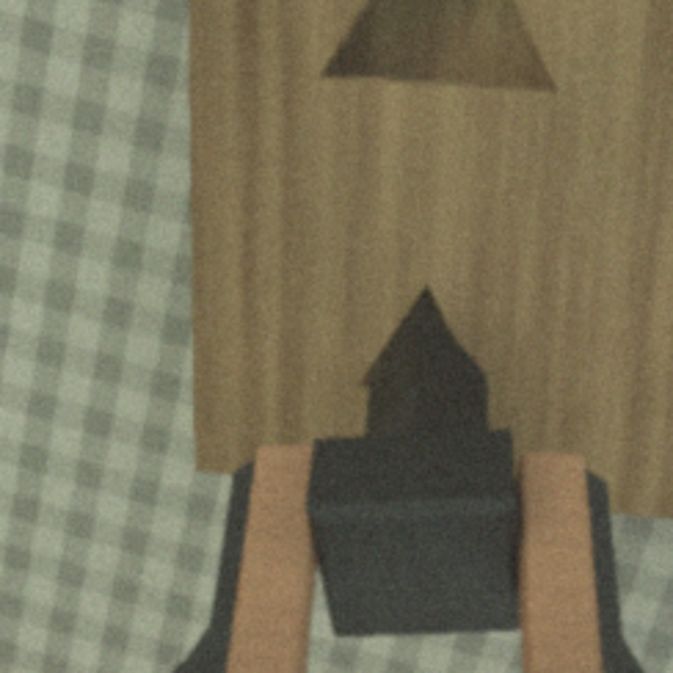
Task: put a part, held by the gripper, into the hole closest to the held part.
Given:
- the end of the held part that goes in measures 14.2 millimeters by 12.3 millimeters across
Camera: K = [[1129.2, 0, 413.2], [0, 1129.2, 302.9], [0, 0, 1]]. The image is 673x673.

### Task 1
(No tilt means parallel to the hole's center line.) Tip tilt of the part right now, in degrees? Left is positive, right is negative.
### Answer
+12°
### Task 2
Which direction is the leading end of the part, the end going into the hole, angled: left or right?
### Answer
left
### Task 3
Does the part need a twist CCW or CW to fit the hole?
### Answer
It needs a 6° twist CW.
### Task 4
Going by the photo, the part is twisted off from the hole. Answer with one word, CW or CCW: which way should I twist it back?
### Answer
CW
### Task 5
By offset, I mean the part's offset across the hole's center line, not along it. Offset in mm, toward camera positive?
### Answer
2.6 mm
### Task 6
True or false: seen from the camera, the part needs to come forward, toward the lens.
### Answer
False
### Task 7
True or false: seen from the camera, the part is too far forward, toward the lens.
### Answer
True
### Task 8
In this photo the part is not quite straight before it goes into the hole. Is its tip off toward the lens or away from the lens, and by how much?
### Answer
Toward the lens, 18°
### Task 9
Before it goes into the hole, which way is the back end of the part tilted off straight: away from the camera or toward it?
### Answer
The back end is tilted 18° away from the camera.
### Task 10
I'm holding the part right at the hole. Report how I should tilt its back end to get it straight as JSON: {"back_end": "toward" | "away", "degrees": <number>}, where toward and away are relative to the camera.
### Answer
{"back_end": "toward", "degrees": 18}
